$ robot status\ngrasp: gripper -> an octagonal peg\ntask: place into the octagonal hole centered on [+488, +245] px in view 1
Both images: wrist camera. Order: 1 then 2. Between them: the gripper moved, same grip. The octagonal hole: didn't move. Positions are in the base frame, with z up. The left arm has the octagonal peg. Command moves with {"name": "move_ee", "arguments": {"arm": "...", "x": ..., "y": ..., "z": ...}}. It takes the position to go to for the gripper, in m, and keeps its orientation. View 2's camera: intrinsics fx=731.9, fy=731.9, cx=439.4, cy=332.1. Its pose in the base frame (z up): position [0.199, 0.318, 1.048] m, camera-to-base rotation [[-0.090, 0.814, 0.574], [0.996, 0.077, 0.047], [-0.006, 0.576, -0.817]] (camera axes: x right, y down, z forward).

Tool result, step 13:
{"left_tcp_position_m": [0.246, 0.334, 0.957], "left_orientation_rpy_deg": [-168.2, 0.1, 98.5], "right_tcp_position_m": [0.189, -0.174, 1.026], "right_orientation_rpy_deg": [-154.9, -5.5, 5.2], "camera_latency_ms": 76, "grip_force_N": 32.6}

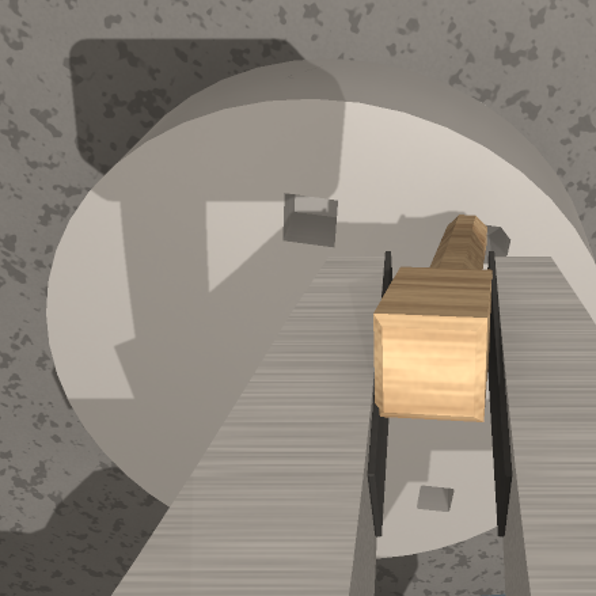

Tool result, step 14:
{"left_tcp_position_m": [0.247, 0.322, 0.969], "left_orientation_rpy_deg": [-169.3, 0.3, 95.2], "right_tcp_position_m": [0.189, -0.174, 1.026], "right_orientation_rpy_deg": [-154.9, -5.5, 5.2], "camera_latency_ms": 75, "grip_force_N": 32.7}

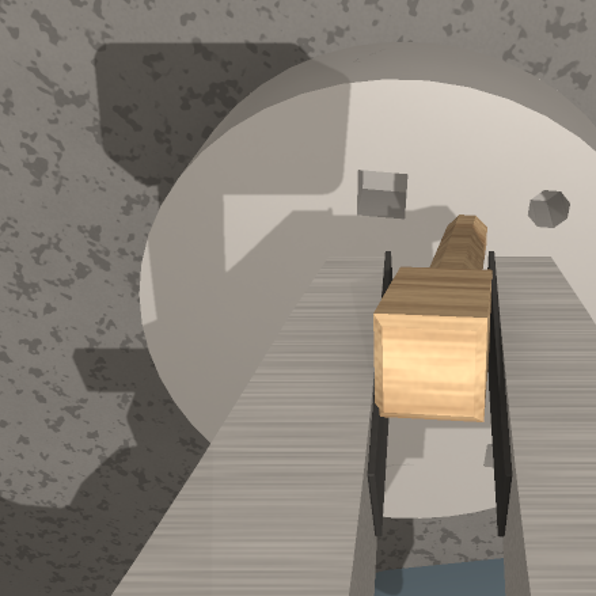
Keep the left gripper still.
{"name": "move_ee", "arguments": {"arm": "left", "x": 0.247, "y": 0.322, "z": 0.969}}
